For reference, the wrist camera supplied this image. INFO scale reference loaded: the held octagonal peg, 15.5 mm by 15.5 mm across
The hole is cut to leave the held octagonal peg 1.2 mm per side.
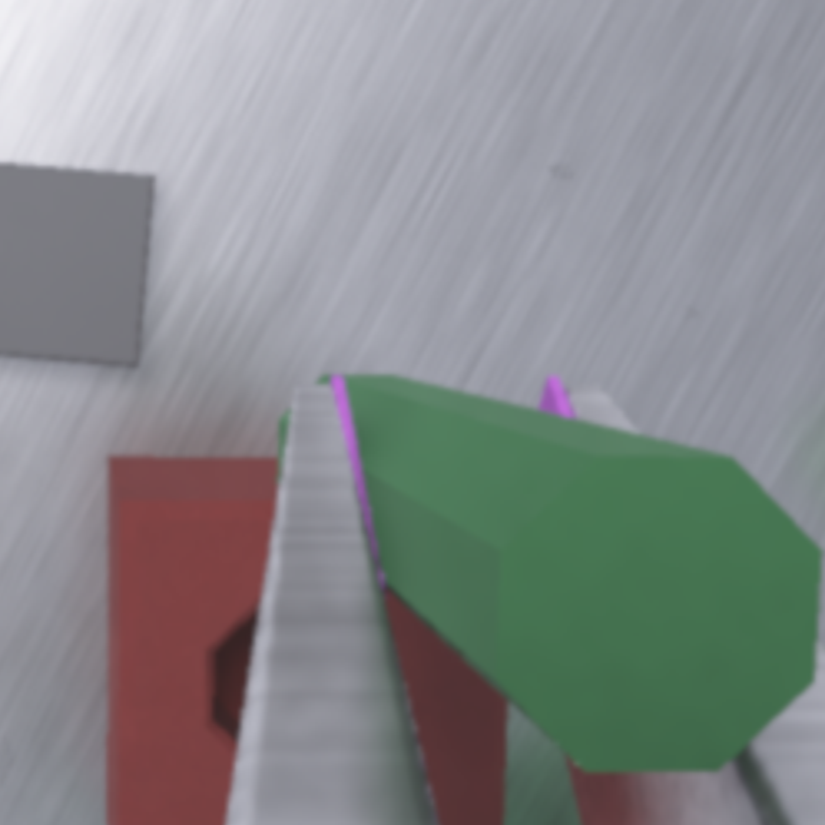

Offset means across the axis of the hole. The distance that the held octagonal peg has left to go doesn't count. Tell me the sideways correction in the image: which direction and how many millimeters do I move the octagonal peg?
Left, 4.1 mm
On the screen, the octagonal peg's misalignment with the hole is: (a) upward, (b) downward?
(a) upward
